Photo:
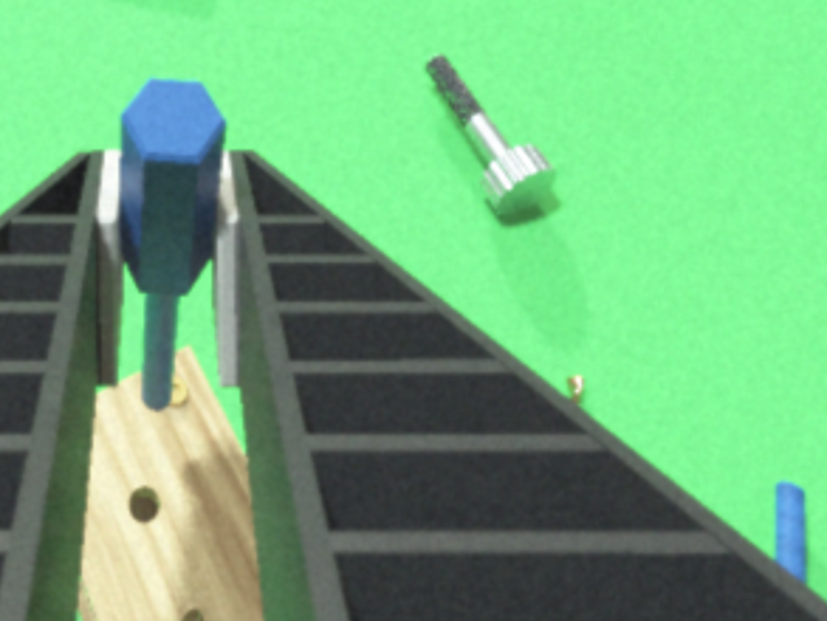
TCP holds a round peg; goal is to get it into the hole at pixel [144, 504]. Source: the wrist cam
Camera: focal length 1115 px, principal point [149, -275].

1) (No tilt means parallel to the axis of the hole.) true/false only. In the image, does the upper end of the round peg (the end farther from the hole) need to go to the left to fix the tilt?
true

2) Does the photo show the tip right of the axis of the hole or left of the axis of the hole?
right

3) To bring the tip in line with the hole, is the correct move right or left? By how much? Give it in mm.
2.2 mm left

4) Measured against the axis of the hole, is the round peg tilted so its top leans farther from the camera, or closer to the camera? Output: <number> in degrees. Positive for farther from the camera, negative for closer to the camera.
0

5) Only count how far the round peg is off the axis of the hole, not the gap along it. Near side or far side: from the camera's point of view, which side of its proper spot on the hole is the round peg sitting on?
Far side

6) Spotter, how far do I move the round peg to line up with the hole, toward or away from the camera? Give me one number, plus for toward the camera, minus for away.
+6.1 mm

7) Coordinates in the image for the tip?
[156, 394]

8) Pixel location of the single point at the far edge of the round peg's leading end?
[155, 377]

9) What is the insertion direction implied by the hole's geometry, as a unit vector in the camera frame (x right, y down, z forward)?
[0.01, 0.81, 0.59]

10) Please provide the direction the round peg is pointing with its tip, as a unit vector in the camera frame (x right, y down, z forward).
[-0.02, 0.81, 0.59]

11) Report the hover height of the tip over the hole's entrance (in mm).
20.1

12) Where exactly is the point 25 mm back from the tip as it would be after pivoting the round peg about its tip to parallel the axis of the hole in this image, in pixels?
[154, 303]

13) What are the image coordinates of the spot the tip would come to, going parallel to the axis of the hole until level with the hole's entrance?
[157, 456]
